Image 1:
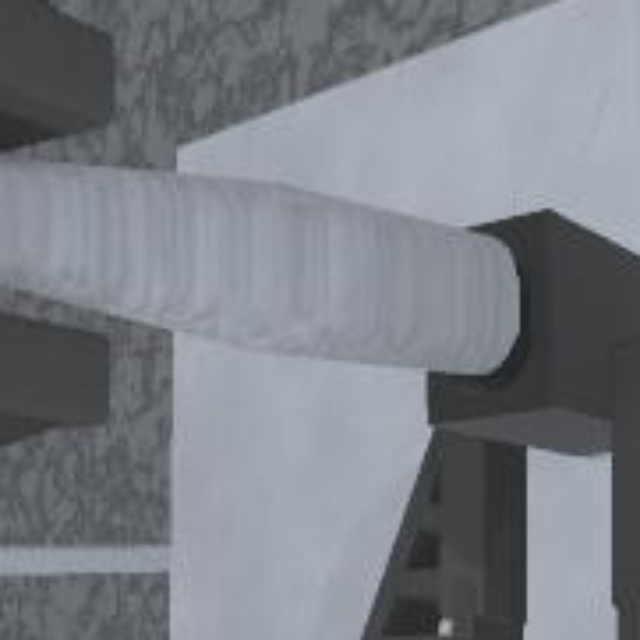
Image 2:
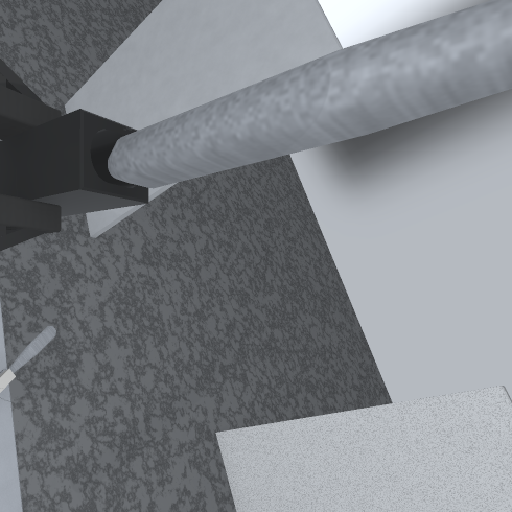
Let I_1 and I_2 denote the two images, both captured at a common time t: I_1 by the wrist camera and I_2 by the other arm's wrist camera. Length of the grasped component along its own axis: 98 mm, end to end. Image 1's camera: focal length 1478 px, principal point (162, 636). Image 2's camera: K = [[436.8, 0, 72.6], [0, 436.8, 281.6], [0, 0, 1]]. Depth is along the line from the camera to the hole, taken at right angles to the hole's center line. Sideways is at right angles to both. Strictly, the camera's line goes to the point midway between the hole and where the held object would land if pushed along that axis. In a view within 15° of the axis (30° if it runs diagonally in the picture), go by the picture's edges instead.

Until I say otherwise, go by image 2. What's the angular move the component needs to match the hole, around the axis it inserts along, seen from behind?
5 degrees counterclockwise
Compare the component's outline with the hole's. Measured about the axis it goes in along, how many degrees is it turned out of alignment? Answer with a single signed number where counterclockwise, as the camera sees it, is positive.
-5 degrees
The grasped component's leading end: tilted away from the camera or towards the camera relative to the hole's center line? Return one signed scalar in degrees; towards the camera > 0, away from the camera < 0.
-3
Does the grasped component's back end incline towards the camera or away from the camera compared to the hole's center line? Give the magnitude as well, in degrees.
3° towards
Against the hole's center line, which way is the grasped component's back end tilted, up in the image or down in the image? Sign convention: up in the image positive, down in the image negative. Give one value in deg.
3
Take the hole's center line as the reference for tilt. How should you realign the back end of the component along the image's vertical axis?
Tilt it down
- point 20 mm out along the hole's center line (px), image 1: (374, 280)
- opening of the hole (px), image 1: (484, 319)
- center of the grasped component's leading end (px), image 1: (497, 309)
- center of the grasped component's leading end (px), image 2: (122, 168)
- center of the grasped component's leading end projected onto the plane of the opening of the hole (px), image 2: (120, 168)
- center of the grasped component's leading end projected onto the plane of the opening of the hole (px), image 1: (500, 310)
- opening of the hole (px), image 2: (118, 159)
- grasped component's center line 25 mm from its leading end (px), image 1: (348, 282)
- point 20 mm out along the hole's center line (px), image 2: (226, 131)
